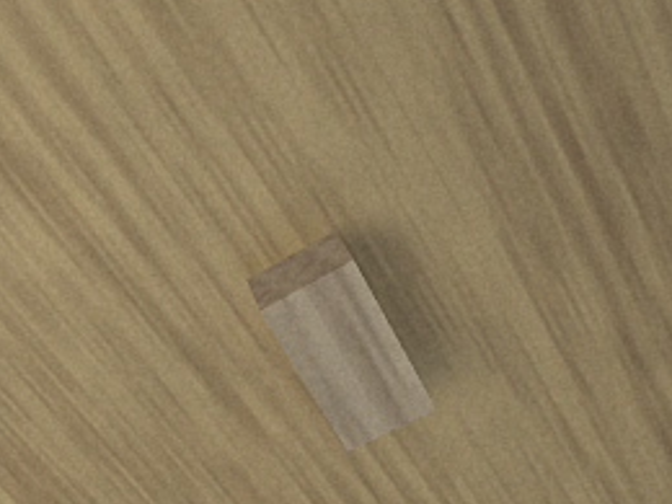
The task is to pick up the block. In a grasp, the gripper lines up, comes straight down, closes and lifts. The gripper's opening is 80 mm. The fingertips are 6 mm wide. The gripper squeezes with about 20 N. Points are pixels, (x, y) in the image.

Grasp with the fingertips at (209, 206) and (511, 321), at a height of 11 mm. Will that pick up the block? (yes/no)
no
